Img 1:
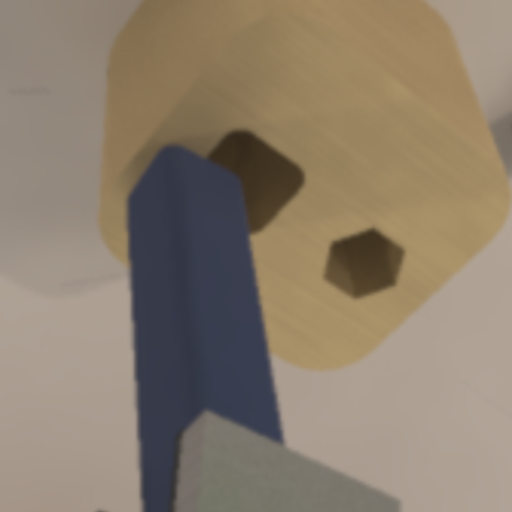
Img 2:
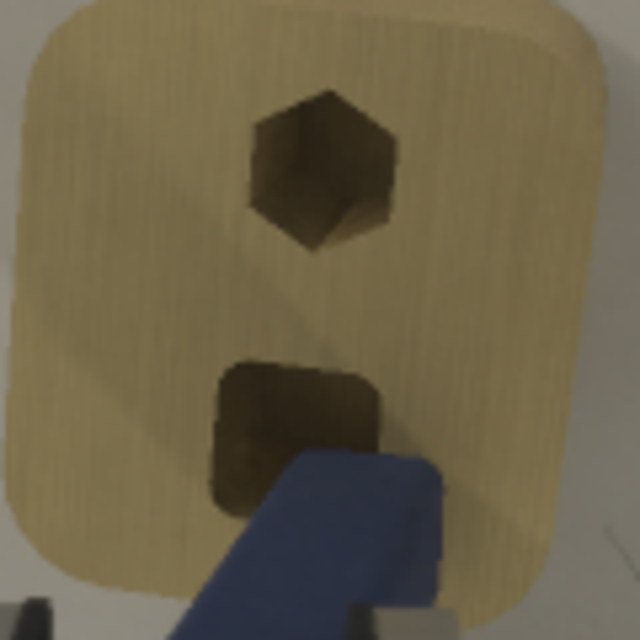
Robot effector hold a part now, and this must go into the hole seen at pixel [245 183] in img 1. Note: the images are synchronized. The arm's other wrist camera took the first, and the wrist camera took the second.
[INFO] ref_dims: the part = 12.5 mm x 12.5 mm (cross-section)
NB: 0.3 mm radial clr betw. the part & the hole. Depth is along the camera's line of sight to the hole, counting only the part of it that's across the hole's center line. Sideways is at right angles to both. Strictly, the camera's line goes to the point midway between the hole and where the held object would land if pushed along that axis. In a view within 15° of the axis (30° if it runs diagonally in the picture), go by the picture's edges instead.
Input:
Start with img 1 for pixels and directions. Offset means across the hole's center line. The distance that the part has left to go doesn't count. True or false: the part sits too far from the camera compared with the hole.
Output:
True
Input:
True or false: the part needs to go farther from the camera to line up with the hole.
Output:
False
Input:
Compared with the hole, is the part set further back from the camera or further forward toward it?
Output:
Further back
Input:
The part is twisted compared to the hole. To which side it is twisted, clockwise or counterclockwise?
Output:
Counterclockwise
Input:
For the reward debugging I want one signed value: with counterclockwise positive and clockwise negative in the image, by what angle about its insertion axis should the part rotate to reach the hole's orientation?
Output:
-5°
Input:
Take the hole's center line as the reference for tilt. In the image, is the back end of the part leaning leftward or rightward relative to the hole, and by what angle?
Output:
Rightward, 3°
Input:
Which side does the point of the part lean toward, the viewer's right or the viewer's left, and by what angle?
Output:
The viewer's left, 3°
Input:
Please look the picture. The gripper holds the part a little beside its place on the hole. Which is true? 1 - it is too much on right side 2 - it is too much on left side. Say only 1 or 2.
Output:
2
